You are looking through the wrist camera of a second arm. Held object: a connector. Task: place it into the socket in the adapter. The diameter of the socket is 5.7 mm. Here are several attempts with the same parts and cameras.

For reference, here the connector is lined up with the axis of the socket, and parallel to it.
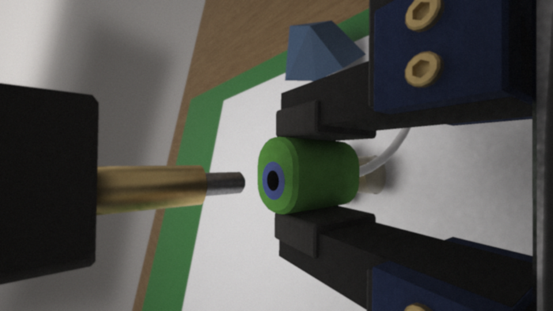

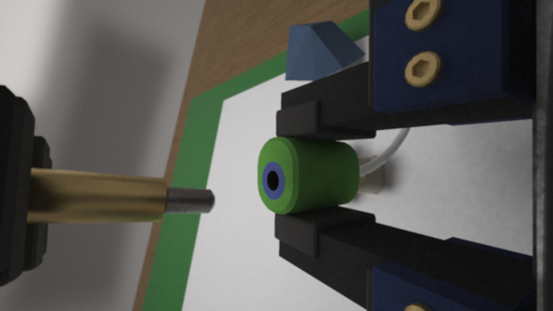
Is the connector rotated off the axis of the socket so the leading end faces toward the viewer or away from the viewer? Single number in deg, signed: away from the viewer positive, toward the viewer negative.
-1
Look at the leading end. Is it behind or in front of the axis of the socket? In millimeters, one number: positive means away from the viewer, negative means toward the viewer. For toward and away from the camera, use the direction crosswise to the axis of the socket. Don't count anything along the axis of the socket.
0
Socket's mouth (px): (272, 180)
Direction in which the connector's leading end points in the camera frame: [0.82, 0.14, 0.55]

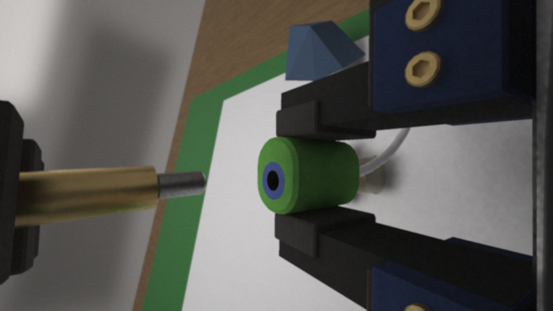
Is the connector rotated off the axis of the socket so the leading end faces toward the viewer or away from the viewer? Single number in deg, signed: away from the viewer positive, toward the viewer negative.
+1
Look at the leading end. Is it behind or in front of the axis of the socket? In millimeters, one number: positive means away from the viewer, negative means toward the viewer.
+1
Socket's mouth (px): (272, 180)
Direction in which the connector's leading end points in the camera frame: [0.80, -0.02, 0.60]

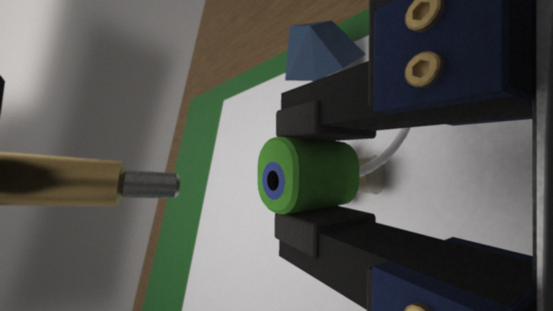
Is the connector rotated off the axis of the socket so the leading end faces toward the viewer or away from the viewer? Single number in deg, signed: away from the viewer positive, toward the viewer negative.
-10
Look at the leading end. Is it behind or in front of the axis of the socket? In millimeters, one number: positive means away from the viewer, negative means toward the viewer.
0
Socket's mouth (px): (272, 180)
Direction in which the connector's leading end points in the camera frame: [0.90, 0.10, 0.43]
